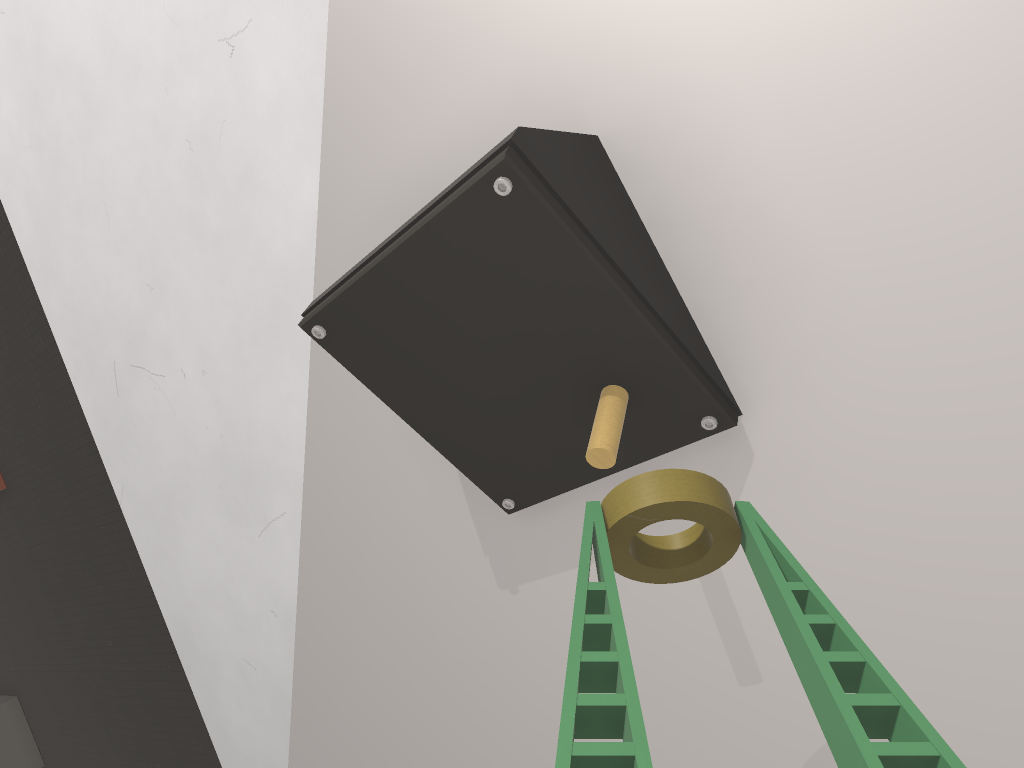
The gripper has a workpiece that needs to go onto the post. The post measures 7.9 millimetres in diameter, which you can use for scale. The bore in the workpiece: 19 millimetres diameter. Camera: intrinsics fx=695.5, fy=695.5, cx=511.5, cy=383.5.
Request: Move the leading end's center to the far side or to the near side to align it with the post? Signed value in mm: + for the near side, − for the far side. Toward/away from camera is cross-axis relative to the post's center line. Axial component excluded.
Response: 0
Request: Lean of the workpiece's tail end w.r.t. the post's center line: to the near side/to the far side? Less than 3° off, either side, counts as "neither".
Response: neither
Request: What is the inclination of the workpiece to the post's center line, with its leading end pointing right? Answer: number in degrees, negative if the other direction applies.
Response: -15
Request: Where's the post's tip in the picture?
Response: (600, 458)
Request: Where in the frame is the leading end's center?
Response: (663, 512)
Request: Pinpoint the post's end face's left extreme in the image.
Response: (585, 455)
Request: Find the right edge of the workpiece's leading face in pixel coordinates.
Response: (729, 512)
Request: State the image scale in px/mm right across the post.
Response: 3.9
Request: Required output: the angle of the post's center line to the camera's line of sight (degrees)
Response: 47
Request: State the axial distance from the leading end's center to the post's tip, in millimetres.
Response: 13
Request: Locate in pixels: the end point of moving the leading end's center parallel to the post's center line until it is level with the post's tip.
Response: (668, 471)
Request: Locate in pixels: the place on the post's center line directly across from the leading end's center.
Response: (592, 497)
